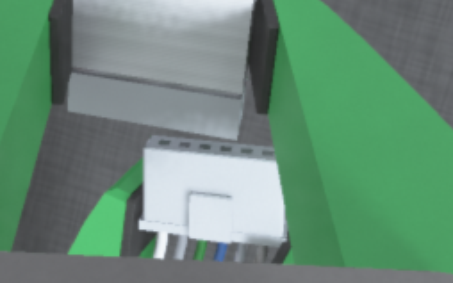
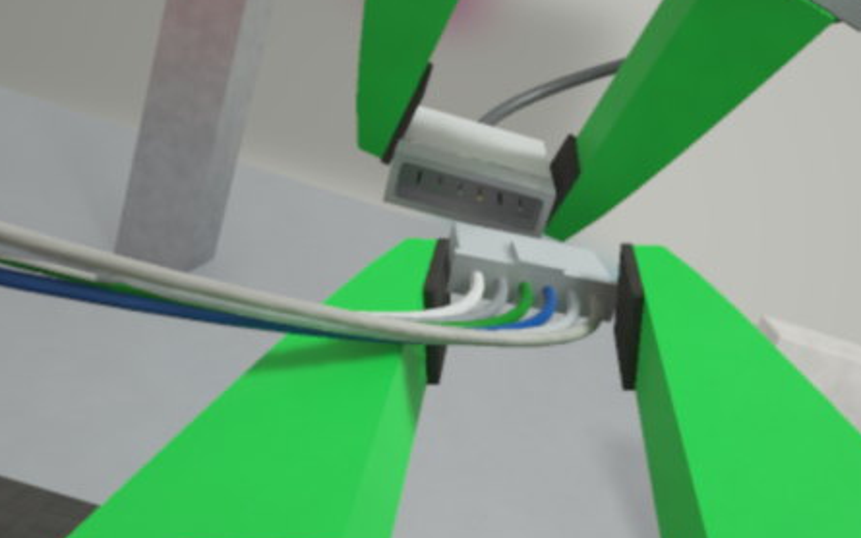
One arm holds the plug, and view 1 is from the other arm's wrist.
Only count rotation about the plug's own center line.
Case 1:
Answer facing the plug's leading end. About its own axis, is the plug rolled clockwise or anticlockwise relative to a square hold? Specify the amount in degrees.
anticlockwise, 14°
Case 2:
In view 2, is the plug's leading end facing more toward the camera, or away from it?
away
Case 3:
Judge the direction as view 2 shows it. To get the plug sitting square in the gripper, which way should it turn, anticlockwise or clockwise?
anticlockwise
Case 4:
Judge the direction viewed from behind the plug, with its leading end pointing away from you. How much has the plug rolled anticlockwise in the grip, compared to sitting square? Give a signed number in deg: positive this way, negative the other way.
-14
